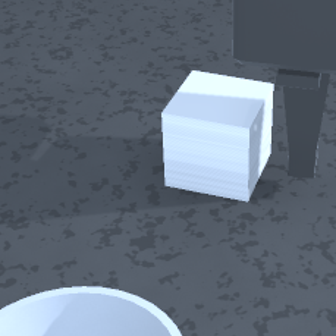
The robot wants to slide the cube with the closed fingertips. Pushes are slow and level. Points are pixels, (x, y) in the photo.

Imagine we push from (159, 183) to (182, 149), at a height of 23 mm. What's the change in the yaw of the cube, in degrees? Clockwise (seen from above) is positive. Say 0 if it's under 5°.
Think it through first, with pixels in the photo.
In the photo, it goes mostly up.
The center of mass is at (219, 134).
The push's line passes left of the center of mass.
Pushing up, left of the center of mass, turns it clockwise.
Answer: 16
